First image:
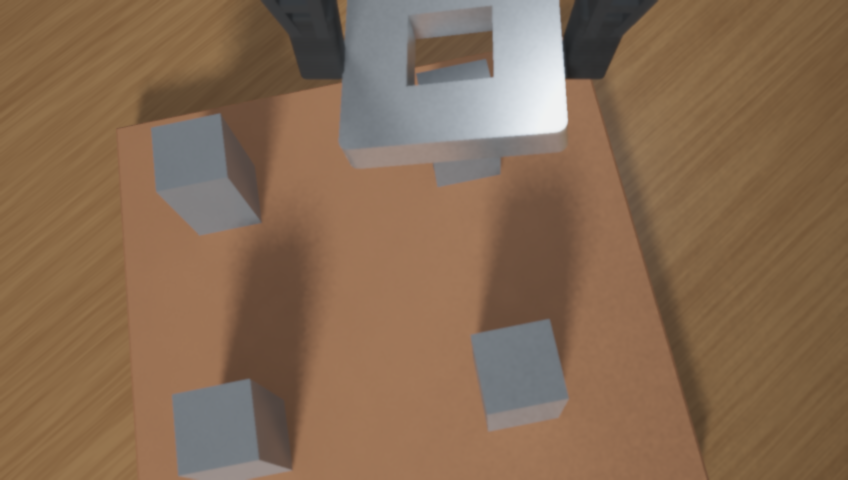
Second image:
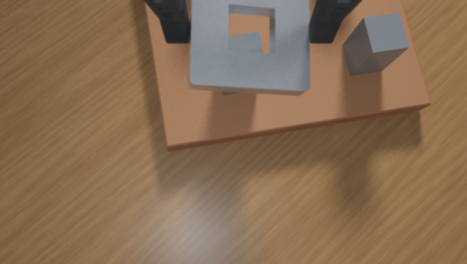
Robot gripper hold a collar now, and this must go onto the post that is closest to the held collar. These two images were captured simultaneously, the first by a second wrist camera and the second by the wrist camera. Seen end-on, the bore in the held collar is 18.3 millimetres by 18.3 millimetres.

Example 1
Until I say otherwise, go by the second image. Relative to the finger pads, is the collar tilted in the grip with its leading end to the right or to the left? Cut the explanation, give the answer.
left
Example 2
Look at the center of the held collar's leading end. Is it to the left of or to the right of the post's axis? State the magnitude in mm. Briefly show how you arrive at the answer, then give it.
Leading end at (247, 36), post at (243, 52)
Gap along the axis ≈ 14.0 mm
Pushed straight on, it lands at (243, 50)
Its miss has a component of 0.8 px to the left
Scale that way ≈ 2.34 px/mm
Offset = 0.8 / 2.34 = 0.3 mm
=> left, 0.3 mm
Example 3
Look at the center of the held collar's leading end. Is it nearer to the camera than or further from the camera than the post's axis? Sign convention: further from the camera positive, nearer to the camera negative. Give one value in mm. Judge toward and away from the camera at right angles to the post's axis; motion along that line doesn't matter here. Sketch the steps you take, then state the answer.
The second image: leading end at (247, 36), post at (243, 52)
The first image: leading end at (455, 68), post at (457, 97)
Let g be the gap along the axis, d the offset away from the second image's camera, and s the offset to the right in the second image
s ≈ -0.3 mm
In the second image it looks 6.3 mm out along the axis: 0.4 g + 0.92 d = 6.3
In the first image it looks 6.1 mm out along the axis: 0.49 g - 0.83 d + 0.27 s = 6.1
Solving: g = 13.9 mm, d = 0.8 mm
=> +0.8
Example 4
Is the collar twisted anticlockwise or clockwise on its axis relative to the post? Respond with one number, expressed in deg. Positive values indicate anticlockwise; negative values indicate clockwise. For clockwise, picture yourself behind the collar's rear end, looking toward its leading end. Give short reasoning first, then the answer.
Across its leading end, its midline runs from (189, 31) to (302, 41)
Matched to the post, that would run from (189, 42) to (301, 31)
So it's rolled about 11° clockwise
=> -11
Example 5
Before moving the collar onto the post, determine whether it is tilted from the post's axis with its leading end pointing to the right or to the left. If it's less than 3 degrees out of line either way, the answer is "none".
left
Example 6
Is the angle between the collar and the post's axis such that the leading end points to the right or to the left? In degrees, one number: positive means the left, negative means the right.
+7
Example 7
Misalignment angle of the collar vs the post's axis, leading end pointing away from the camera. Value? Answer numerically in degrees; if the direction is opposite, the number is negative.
+3
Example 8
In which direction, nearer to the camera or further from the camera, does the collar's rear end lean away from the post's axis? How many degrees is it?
nearer, 3 degrees
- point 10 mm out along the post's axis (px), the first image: (456, 74)
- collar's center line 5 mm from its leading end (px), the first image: (452, 55)
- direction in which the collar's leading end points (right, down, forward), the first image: [0.19, 0.40, 0.90]
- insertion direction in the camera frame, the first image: [0.08, 0.33, 0.94]
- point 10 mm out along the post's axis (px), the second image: (246, 42)
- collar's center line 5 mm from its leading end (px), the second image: (249, 32)
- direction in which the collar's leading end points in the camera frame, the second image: [-0.19, 0.15, 0.97]
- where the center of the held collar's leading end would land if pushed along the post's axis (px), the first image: (458, 100)
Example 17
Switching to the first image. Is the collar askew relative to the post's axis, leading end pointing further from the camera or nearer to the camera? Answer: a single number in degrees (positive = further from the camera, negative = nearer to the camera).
-5
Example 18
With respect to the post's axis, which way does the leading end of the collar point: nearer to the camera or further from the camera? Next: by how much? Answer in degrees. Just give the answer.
nearer, 5 degrees
